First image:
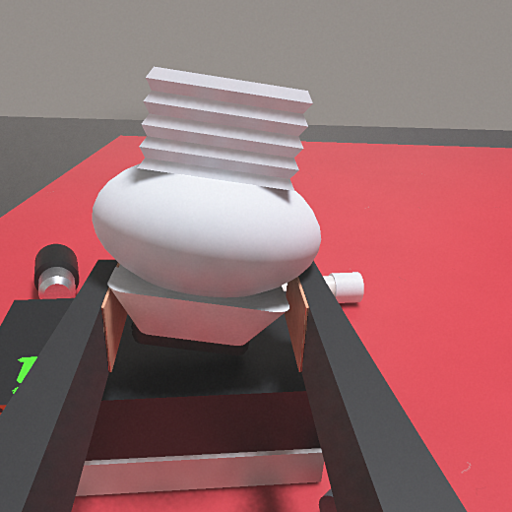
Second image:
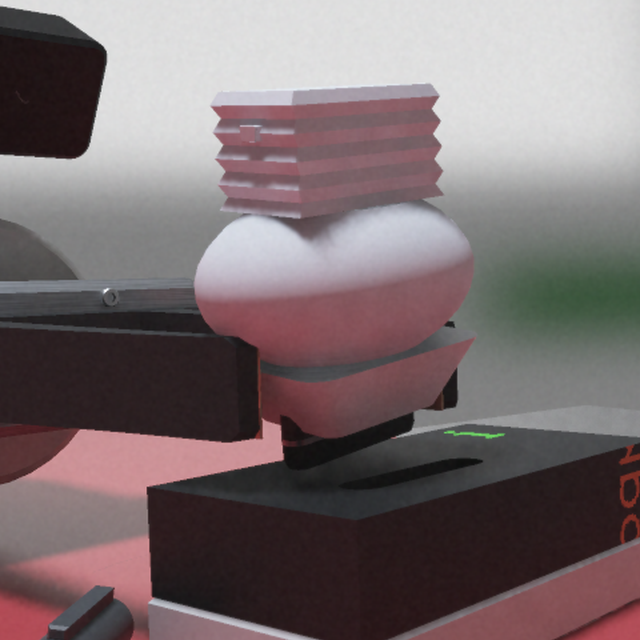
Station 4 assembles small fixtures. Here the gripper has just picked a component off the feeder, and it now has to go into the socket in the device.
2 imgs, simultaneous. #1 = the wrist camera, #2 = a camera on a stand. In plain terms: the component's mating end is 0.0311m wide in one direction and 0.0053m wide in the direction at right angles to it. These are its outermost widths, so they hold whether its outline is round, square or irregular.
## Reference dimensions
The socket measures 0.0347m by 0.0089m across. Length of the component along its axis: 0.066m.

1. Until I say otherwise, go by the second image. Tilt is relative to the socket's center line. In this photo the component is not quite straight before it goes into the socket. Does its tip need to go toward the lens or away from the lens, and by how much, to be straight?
Toward the lens, 10°
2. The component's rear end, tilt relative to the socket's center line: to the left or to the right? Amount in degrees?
left, 2 degrees
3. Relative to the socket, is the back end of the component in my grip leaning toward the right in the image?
No
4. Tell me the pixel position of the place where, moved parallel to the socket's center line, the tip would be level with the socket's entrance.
(353, 464)
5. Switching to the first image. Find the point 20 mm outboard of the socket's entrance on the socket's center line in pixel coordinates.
(188, 263)
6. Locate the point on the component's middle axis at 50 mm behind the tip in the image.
(218, 155)
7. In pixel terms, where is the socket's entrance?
(189, 323)
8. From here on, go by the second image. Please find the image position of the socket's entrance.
(414, 472)
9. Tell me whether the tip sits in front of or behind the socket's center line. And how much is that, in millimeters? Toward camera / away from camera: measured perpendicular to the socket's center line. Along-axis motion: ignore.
behind, 11 mm
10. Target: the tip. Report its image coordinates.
(352, 446)
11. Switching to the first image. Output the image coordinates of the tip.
(189, 345)
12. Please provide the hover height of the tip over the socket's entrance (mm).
3 mm
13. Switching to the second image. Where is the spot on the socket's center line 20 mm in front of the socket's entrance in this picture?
(411, 362)
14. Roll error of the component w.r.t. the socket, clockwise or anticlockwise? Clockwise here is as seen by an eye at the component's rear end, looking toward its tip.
clockwise
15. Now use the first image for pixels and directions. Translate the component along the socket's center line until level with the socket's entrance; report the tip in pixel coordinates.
(190, 355)
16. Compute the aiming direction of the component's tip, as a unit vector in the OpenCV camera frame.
[-0.14, 0.92, 0.36]
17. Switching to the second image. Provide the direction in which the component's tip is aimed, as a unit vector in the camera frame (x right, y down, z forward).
[0.03, 0.97, 0.25]
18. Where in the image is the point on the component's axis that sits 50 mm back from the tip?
(333, 181)
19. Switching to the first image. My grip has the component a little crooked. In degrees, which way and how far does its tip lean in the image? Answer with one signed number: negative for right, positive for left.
9°
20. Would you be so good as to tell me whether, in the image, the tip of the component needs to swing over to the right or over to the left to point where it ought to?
It needs to swing 9° over to the right.
